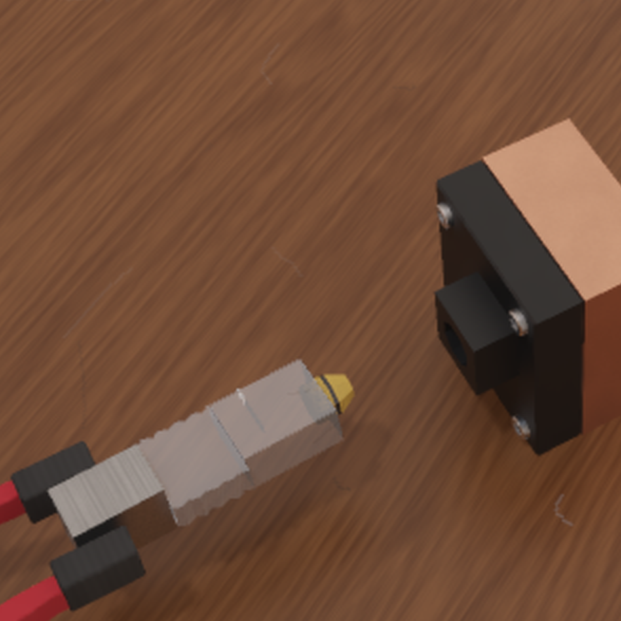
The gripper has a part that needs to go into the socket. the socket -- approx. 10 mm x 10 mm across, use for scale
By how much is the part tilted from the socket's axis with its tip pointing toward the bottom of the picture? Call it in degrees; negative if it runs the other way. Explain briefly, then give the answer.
Tip at (348, 385)
50 mm back along its center line: (128, 501)
If it were straight, that would be at (124, 493)
The difference has a component of 9.1 px toward the bottom of the picture
At about 5.0 px/mm, that's 9.1 / 5.0 = 1.8 mm
Its rear end leans asin(1.8 / 50) = 2° that way, so its tip points toward the top of the picture
So: -2

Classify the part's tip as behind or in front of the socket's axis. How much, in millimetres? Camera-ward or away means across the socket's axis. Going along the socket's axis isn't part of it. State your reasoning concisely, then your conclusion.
Tip at (348, 385), socket at (455, 344)
Gap along the axis ≈ 23.3 mm
Pushed straight in, it lands at (446, 337)
Its miss has a component of 5.8 px away from the viewer
Scale that way ≈ 1.08 px/mm
Offset = 5.8 / 1.08 = 5.4 mm
So: 5.4 mm behind

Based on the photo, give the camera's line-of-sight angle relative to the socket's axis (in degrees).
77
